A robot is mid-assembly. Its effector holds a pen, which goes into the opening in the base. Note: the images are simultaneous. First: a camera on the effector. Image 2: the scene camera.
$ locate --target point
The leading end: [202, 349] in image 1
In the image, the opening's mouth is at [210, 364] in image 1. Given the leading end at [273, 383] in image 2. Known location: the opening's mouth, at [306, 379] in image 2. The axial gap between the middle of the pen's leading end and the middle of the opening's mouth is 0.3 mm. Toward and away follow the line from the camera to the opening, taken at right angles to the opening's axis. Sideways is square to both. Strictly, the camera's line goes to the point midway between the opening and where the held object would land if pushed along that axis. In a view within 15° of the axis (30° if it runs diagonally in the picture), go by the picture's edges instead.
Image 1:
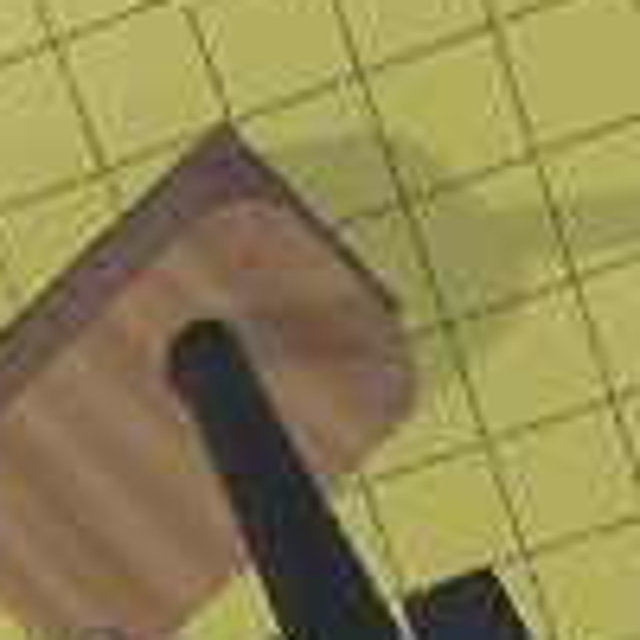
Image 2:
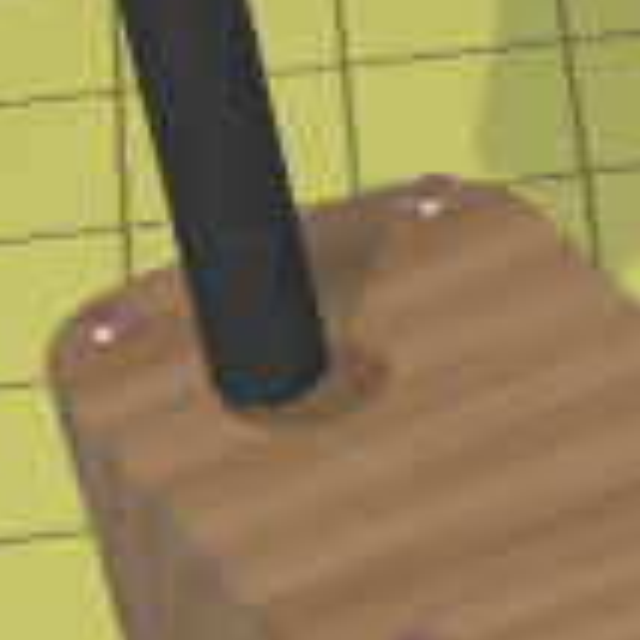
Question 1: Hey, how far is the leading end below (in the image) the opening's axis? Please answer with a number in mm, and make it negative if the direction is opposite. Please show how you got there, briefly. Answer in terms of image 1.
Leading end at [202, 349], opening at [210, 364]
Gap along the axis ≈ 0.3 mm
Pushed straight in, it lands at [202, 349]
Its miss has a component of 15.3 px up in the image
Scale that way ≈ 8.2 px/mm
Offset = 15.3 / 8.2 = 1.9 mm
Answer: -1.9
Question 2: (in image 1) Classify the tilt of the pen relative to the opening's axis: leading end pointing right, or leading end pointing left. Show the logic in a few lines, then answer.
Leading end at [202, 349]
50 mm back along its center line: [251, 451]
If it were straight, that would be at [233, 452]
The difference has a component of 18.8 px right
At about 10.29 px/mm, that's 18.8 / 10.29 = 1.8 mm
Its rear end leans asin(1.8 / 50) = 2° that way, so its leading end points left
Answer: left
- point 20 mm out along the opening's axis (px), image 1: [222, 401]
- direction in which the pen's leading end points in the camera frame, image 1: [-0.06, -0.30, 0.95]
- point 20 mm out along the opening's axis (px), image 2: [242, 124]
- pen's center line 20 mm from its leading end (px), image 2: [211, 122]
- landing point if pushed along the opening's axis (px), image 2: [274, 387]
